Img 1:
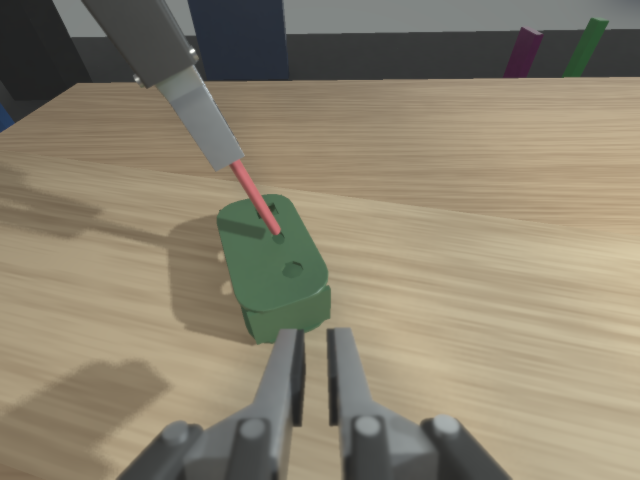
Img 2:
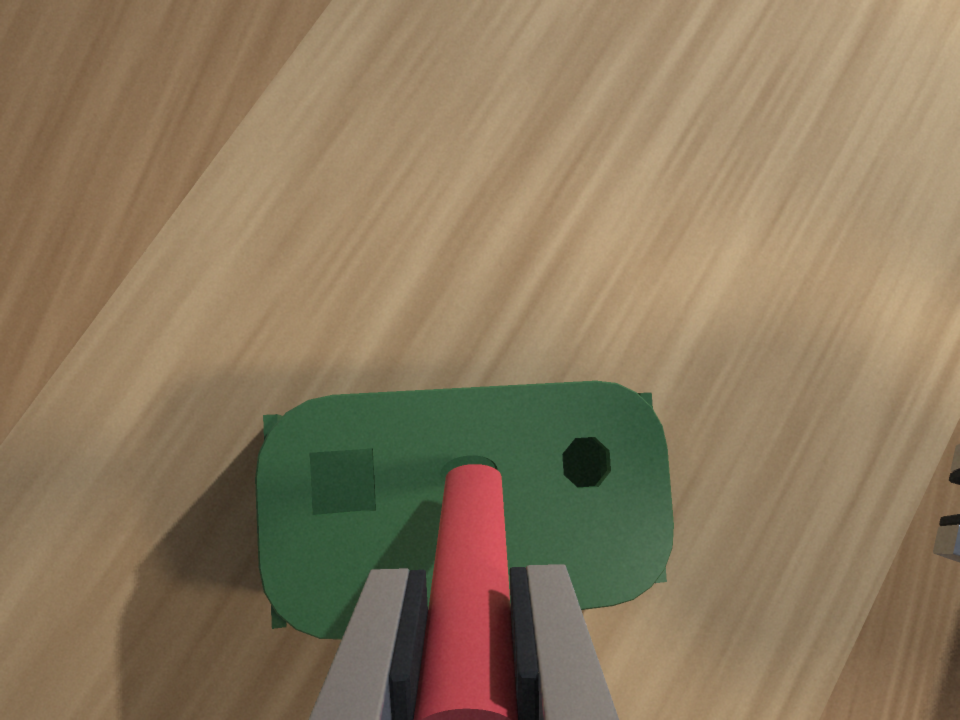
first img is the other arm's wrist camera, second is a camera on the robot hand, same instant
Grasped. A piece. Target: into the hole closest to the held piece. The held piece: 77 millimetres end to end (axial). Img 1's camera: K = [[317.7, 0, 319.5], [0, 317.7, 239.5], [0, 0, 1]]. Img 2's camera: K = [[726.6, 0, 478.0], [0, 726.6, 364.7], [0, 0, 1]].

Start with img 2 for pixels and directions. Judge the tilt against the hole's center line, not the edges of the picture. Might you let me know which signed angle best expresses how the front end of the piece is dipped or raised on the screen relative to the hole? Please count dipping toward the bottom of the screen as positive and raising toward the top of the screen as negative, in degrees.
-18°
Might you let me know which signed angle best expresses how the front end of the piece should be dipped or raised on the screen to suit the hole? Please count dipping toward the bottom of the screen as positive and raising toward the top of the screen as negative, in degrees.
+18°
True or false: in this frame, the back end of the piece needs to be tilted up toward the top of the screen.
True
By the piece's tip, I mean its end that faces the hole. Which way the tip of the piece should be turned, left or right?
It should be turned to the left.
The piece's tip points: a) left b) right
b
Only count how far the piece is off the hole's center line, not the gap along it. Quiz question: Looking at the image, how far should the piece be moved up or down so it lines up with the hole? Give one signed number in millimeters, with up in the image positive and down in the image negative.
+0.9 mm
